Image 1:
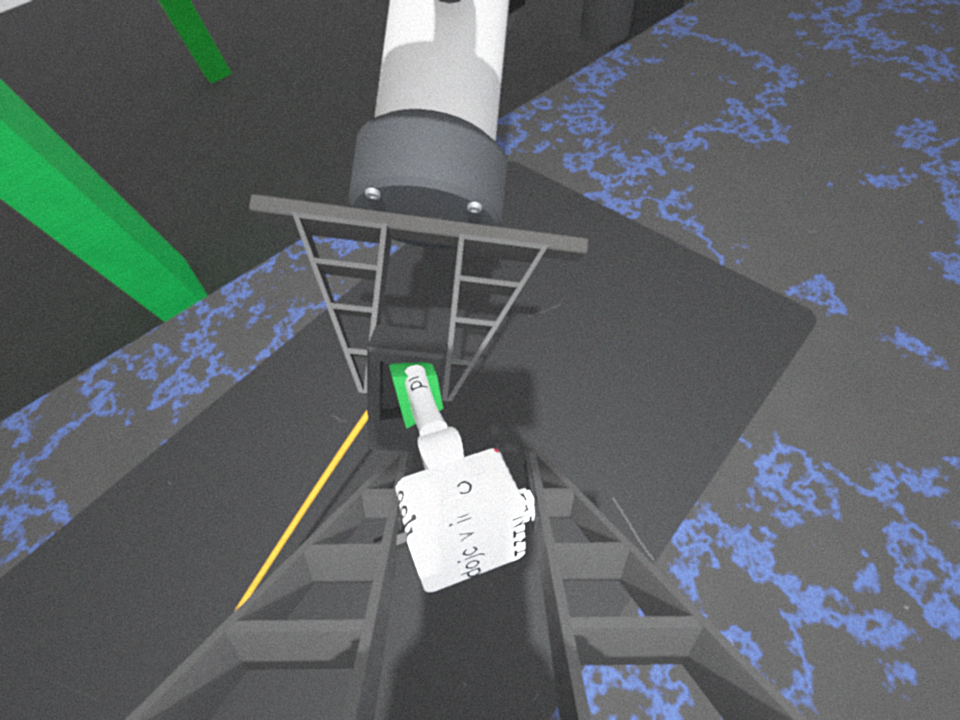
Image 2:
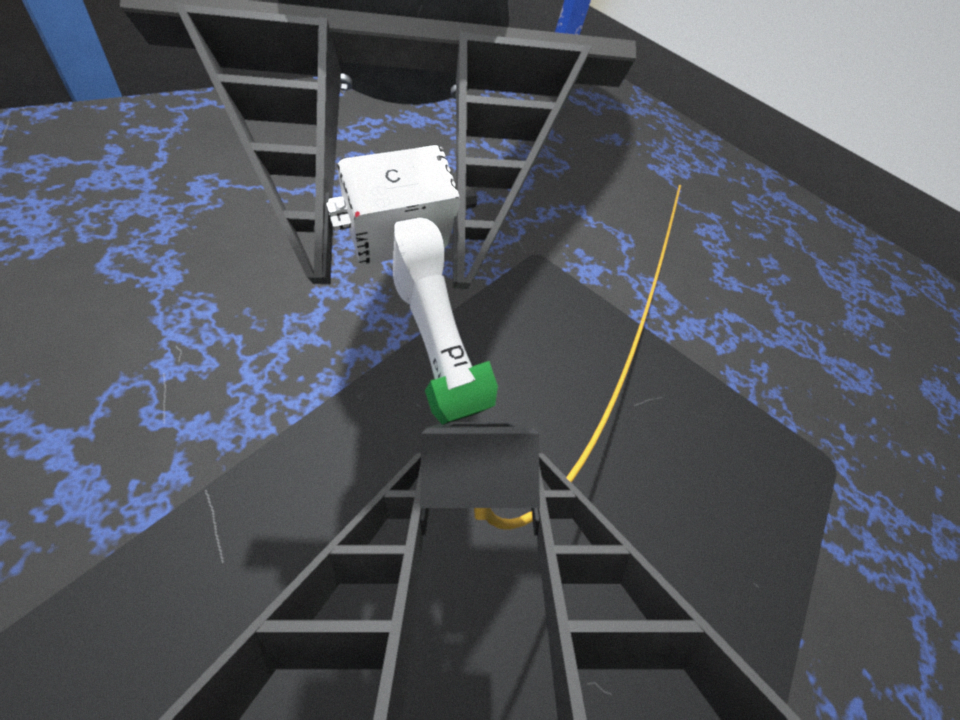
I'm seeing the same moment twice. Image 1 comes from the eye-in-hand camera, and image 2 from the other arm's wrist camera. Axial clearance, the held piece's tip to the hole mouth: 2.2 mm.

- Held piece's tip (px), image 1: (413, 379)
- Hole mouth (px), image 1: (402, 394)
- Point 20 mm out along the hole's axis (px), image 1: (393, 435)
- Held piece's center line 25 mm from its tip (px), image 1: (432, 434)
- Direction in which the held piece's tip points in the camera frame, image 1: [-0.33, -0.56, 0.76]
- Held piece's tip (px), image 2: (466, 416)
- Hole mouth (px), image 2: (481, 425)
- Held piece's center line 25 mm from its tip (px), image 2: (432, 314)
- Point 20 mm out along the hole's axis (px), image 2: (481, 344)
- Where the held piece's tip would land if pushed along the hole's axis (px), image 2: (465, 426)
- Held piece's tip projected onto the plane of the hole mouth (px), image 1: (414, 376)

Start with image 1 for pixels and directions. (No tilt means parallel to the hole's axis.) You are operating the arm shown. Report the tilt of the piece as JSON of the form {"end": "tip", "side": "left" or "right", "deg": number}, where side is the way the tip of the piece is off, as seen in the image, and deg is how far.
{"end": "tip", "side": "left", "deg": 18.5}

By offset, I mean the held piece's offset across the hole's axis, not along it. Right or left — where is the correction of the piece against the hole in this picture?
Left

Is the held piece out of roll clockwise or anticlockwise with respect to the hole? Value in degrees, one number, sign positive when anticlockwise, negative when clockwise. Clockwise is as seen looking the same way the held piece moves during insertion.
+13.4

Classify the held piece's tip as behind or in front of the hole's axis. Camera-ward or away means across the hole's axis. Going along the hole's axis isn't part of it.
In front

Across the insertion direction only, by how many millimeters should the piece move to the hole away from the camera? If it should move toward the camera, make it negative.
+8.1 mm

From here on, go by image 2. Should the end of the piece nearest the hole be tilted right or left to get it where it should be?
left

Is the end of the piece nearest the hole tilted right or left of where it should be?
right

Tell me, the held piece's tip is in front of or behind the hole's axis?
In front

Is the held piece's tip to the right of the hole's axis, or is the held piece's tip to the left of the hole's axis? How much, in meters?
0.0037 m left

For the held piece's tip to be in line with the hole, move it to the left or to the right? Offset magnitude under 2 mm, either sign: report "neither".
Right
